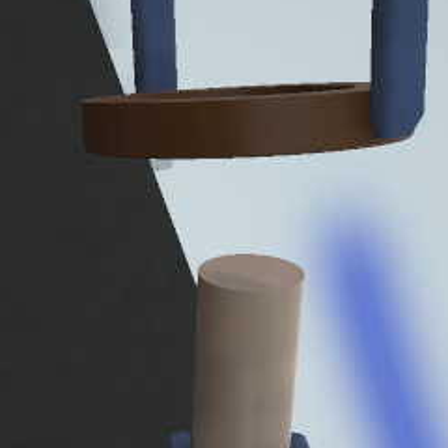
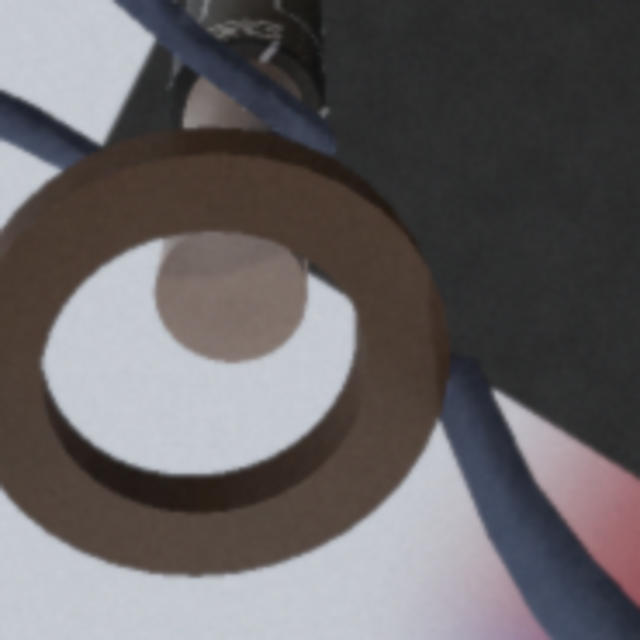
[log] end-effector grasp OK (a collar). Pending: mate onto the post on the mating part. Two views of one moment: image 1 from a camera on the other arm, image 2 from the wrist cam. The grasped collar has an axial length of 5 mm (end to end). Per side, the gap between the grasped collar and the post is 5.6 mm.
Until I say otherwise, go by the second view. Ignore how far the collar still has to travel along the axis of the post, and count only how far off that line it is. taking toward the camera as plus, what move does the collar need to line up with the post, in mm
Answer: -4 mm
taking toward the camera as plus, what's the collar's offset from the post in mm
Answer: +4 mm
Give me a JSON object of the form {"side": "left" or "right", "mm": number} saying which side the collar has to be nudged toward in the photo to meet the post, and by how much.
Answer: {"side": "right", "mm": 2}
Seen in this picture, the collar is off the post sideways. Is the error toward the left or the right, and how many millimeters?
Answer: Toward the left, 2 mm
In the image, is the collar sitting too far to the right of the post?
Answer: No
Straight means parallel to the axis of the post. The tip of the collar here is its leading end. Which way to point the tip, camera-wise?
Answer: Away from the camera.
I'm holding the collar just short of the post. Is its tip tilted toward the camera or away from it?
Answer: Toward the camera.
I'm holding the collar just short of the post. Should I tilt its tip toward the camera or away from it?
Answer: Away from the camera.
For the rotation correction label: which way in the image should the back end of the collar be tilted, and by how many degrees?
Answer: Left, 9°
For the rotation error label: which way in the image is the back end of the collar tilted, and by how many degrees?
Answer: Right, 9°
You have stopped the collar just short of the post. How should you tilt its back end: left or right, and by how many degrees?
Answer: Left, 9°
